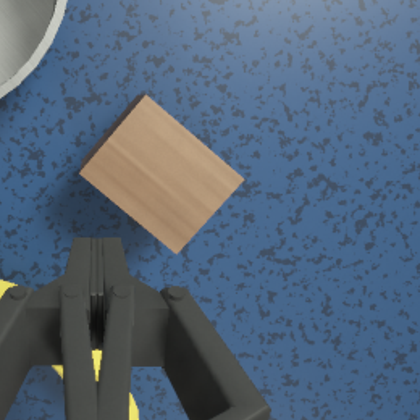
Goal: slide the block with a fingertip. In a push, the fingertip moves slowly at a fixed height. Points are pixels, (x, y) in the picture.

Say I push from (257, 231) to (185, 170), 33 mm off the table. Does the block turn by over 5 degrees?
Yes.
